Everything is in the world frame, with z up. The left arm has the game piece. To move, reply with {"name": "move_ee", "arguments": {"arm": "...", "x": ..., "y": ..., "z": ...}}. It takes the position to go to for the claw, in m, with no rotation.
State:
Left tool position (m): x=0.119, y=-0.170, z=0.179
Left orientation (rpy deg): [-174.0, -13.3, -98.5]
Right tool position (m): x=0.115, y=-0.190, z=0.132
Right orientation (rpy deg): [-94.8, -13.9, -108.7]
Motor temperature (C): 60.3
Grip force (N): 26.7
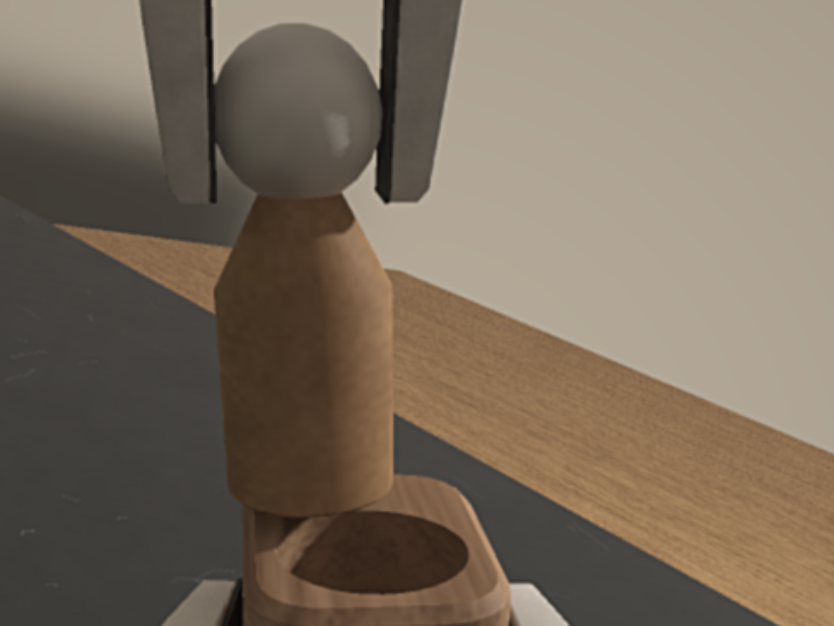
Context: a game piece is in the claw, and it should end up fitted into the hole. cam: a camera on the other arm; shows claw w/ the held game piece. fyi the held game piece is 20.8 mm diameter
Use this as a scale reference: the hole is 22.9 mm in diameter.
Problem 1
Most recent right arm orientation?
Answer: [-94.8, -13.9, -108.7]

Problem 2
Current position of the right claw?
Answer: x=0.115, y=-0.190, z=0.132

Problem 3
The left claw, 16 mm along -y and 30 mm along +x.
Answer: {"name": "move_ee", "arguments": {"arm": "left", "x": 0.149, "y": -0.186, "z": 0.179}}
